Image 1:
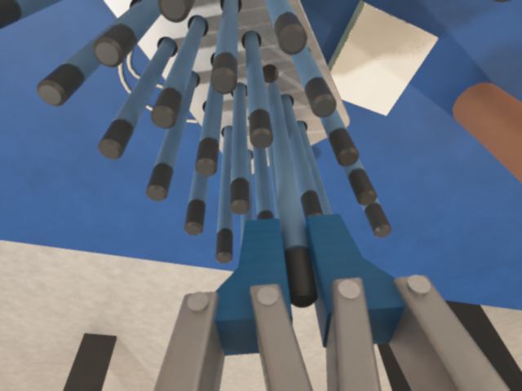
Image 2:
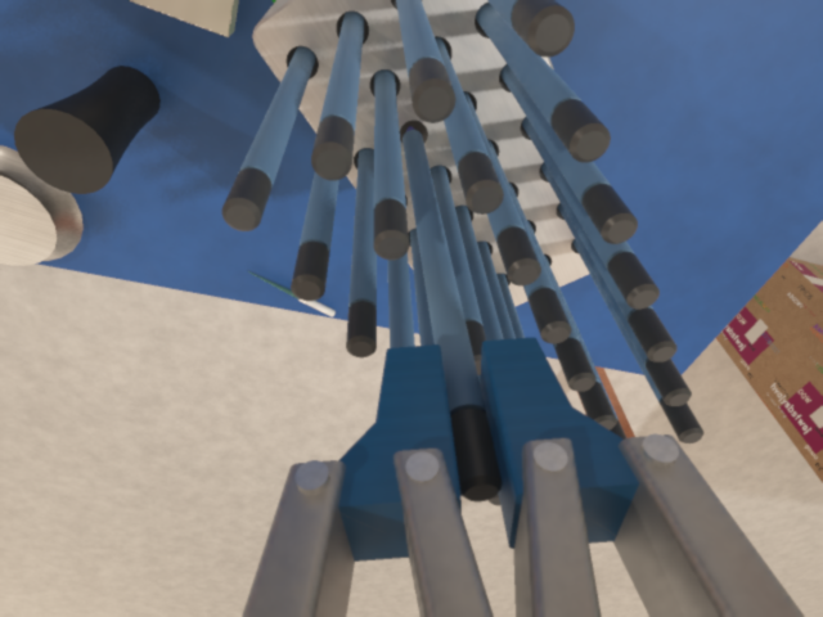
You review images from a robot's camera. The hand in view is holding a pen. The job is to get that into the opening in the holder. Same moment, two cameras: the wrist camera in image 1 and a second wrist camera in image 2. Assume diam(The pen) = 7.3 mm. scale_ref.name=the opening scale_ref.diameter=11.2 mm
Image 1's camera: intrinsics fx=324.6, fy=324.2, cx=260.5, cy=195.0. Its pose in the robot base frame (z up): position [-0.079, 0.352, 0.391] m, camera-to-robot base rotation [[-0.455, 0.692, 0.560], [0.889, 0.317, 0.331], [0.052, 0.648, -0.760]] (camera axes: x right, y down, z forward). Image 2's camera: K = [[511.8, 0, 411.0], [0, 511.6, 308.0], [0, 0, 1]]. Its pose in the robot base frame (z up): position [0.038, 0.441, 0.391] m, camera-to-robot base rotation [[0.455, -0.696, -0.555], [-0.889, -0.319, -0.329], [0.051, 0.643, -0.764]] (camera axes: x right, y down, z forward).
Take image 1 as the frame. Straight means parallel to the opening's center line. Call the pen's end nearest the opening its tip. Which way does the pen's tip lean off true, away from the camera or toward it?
Away
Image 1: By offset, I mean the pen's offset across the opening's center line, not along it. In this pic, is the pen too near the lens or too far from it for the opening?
Too far
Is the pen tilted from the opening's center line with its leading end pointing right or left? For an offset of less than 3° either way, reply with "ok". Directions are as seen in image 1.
ok
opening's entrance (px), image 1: (269, 73)
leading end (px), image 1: (271, 81)
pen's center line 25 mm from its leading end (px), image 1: (274, 97)
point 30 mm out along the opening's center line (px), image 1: (273, 94)
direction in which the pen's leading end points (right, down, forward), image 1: [-0.02, -0.63, 0.78]
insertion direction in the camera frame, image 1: [-0.05, -0.65, 0.76]
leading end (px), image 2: (409, 126)
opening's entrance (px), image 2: (413, 134)
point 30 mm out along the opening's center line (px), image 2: (418, 168)
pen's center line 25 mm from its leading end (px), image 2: (415, 155)
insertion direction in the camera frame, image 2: [-0.05, -0.64, 0.76]
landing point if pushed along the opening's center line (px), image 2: (409, 124)
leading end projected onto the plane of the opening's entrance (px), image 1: (271, 80)
